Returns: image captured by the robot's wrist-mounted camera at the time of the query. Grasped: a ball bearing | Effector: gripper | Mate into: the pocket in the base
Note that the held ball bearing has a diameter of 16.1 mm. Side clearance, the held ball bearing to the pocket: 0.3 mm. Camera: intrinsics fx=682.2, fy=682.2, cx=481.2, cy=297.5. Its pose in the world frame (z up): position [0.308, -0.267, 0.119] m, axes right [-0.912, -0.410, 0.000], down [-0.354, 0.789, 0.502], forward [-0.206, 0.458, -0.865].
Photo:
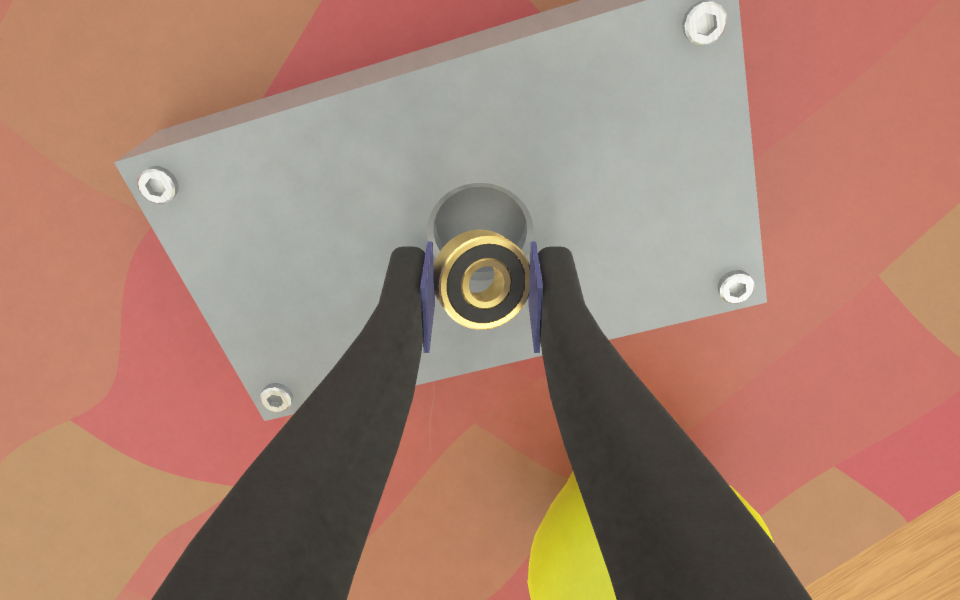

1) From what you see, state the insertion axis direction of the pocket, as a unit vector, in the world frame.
[0.00, 0.00, -1.00]
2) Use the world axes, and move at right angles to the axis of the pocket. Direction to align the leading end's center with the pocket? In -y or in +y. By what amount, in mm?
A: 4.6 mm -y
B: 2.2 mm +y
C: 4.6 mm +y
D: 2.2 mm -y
A
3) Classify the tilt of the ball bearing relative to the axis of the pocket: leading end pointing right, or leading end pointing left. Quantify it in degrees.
Left, 16°
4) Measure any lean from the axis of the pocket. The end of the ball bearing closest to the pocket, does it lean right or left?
It leans left.
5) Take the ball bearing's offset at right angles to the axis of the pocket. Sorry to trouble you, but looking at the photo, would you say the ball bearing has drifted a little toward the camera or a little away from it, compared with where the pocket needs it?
away
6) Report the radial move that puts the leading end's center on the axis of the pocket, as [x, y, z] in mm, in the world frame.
[1.5, -4.6, 0.0]
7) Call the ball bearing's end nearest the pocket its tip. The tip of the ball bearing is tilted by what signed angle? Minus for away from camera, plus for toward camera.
-13°
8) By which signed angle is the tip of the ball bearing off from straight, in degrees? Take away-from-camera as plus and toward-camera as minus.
+13°
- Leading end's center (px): (477, 275)
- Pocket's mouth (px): (480, 233)
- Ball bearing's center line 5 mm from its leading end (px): (485, 283)
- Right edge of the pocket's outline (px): (527, 233)
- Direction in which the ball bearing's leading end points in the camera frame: [-0.28, -0.29, 0.91]
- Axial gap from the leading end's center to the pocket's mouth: 6.7 mm
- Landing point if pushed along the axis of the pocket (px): (477, 257)
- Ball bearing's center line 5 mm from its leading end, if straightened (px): (477, 289)
